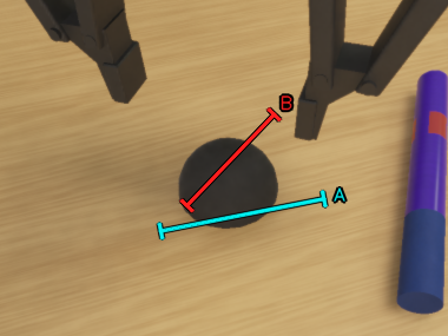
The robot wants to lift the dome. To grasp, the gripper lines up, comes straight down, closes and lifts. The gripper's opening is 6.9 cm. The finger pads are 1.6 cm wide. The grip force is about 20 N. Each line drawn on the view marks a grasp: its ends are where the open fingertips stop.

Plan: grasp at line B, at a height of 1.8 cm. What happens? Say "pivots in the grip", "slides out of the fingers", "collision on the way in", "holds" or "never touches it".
slides out of the fingers
